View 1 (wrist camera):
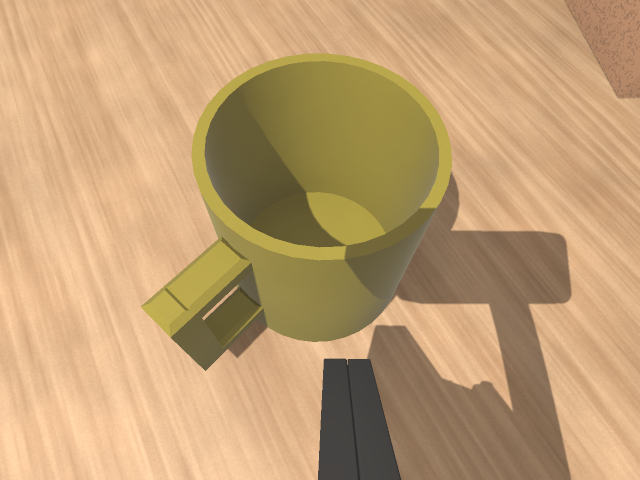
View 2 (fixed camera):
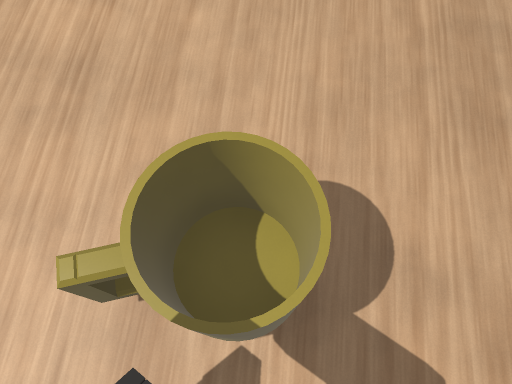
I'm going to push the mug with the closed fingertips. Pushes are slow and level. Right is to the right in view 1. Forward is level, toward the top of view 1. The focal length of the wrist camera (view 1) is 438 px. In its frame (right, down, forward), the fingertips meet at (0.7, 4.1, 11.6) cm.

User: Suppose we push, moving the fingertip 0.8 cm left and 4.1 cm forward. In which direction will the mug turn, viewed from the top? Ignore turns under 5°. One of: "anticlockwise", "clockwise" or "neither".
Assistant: neither

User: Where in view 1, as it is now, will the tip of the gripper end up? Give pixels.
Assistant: (315, 253)

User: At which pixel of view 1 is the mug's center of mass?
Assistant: (307, 232)

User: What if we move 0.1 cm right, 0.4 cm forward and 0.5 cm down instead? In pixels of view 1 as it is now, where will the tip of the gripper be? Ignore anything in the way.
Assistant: (345, 379)

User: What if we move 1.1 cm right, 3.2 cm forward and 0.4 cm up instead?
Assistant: (380, 276)
